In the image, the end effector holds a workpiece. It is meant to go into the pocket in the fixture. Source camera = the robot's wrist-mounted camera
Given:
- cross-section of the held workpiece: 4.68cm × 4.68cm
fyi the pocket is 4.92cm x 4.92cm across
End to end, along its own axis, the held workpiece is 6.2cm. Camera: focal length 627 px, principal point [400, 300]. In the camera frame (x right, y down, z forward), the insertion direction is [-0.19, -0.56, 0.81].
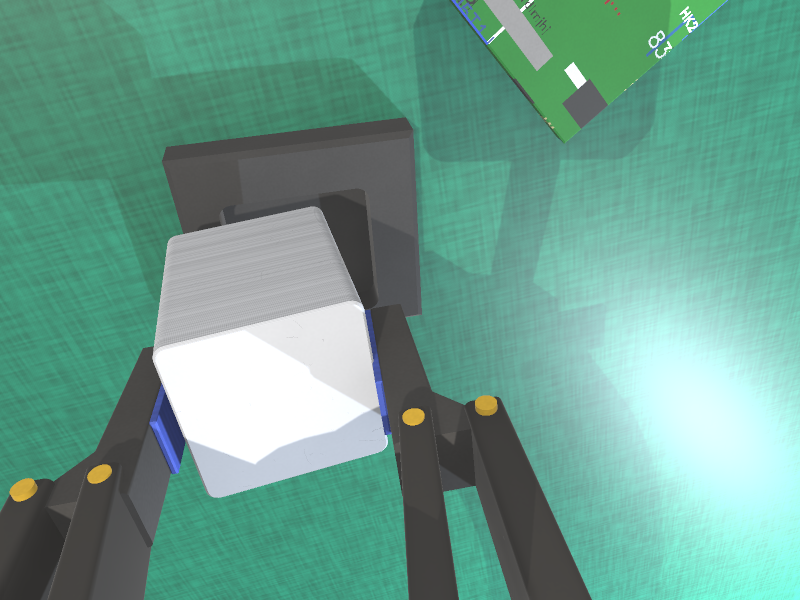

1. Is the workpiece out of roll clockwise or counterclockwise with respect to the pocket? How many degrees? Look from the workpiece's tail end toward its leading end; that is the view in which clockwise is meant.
counterclockwise, 3°
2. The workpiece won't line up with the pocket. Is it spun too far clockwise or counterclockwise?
It's spun 3° too far counterclockwise.
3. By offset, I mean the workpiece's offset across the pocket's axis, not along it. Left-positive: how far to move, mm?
-14.4 mm
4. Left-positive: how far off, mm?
14.4 mm
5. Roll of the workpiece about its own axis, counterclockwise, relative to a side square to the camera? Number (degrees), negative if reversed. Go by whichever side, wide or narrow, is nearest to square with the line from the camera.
5
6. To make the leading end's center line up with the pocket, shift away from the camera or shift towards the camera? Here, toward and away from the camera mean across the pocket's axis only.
away
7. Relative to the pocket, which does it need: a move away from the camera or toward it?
away
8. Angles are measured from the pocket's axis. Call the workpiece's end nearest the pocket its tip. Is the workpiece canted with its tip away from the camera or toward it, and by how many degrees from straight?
Tip away from the camera, 5°
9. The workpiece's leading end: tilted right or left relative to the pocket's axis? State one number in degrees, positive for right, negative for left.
-4
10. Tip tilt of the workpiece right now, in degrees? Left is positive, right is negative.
+4°
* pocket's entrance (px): [304, 261]
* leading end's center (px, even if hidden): [262, 287]
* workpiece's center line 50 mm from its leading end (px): [277, 378]
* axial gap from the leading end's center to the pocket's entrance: 17.9 mm
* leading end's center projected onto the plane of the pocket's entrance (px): [261, 258]
